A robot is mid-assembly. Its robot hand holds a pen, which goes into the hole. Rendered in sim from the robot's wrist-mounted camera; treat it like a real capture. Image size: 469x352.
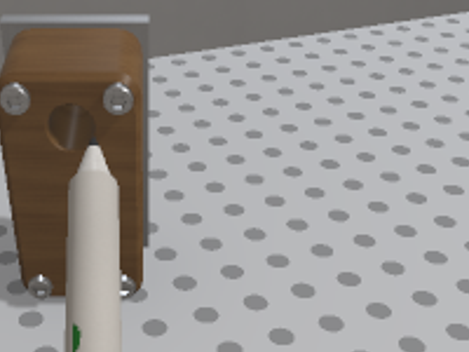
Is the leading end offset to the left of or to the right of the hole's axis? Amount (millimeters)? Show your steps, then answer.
Leading end at [93, 138], hole at [71, 128]
Gap along the axis ≈ 6.7 mm
Pushed straight in, it lands at [95, 125]
Its miss has a component of 23.4 px right
Scale that way ≈ 4.22 px/mm
Offset = 23.4 / 4.22 = 5.5 mm
=> 5.5 mm right
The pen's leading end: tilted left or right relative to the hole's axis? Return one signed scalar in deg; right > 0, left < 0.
-5
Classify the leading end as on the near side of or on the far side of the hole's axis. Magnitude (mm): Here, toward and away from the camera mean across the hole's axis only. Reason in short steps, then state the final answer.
Leading end at [93, 138], hole at [71, 128]
Gap along the axis ≈ 6.7 mm
Pushed straight in, it lands at [95, 125]
Its miss has a component of 7.3 px to the near side
Scale that way ≈ 3.93 px/mm
Offset = 7.3 / 3.93 = 1.9 mm
=> 1.9 mm to the near side
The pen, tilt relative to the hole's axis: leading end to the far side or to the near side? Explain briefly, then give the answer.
Leading end at [93, 138]
50 mm back along its center line: [93, 317]
If it were straight, that would be at [78, 268]
The difference has a component of 52.4 px to the far side
At about 4.15 px/mm, that's 52.4 / 4.15 = 12.6 mm
Its back end leans asin(12.6 / 50) = 15° that way, so its leading end points to the near side
=> Near side
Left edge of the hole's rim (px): [47, 124]
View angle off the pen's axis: 42°
